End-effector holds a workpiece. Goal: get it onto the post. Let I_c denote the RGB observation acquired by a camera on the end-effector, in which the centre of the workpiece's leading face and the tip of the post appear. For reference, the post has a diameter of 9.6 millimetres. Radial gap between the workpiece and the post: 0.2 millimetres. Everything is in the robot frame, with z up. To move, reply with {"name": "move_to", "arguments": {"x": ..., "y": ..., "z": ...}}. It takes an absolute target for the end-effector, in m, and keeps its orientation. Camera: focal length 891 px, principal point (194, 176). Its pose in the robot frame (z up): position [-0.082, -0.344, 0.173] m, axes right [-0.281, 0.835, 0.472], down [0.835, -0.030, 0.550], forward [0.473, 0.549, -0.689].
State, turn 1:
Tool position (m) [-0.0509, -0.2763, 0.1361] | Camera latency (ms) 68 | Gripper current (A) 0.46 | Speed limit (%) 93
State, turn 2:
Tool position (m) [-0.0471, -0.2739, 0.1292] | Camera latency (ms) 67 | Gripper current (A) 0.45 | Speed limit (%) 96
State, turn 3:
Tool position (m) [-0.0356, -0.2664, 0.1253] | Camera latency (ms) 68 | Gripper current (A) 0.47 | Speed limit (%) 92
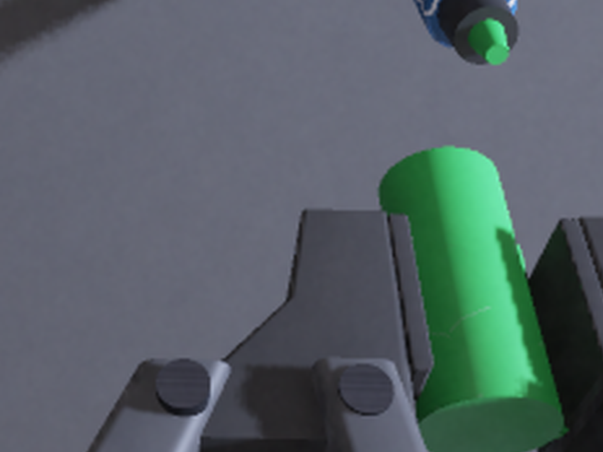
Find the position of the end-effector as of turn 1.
[-0.0509, -0.2763, 0.1361]
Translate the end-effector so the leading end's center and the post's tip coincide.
{"name": "move_to", "arguments": {"x": -0.0469, "y": -0.2492, "z": 0.1124}}
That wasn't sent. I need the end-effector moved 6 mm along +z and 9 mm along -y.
{"name": "move_to", "arguments": {"x": -0.0356, "y": -0.2754, "z": 0.1313}}
